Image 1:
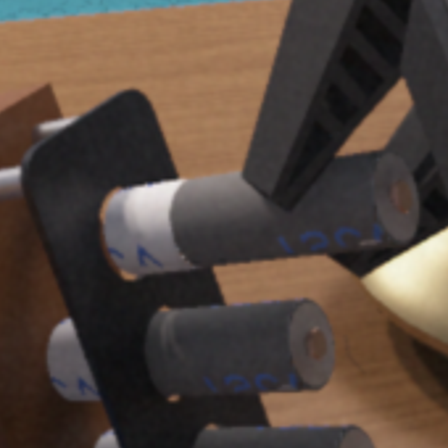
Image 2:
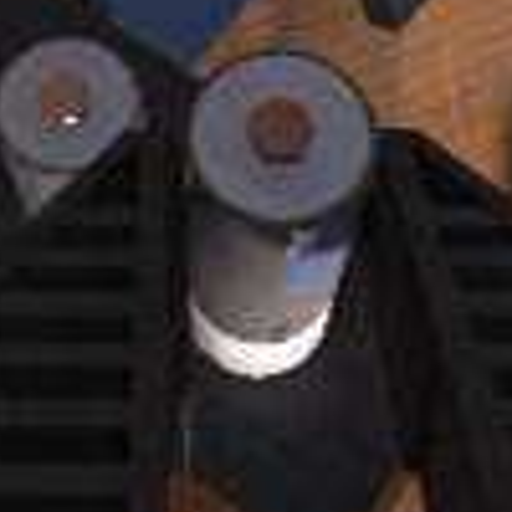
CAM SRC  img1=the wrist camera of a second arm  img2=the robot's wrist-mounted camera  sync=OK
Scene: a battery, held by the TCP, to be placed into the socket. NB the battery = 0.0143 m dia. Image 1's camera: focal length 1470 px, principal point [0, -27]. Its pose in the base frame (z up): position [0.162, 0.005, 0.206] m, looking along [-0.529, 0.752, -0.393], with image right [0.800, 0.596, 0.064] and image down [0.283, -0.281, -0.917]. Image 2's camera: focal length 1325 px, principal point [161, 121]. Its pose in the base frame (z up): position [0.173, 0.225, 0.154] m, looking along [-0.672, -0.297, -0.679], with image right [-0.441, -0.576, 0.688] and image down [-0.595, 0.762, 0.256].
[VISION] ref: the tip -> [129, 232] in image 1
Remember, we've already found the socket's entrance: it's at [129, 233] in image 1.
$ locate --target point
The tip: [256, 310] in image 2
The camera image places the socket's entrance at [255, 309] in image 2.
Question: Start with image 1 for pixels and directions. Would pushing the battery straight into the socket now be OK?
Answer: Yes. It's lined up and straight, so push it straight in.
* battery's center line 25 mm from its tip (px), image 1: [253, 215]
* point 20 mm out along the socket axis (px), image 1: [227, 219]
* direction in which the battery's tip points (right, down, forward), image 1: [-0.72, 0.22, 0.66]
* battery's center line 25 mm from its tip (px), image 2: [266, 239]
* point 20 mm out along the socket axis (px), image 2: [262, 255]
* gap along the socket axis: 0.2 mm
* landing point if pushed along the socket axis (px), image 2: [256, 310]
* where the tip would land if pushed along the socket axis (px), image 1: [128, 232]
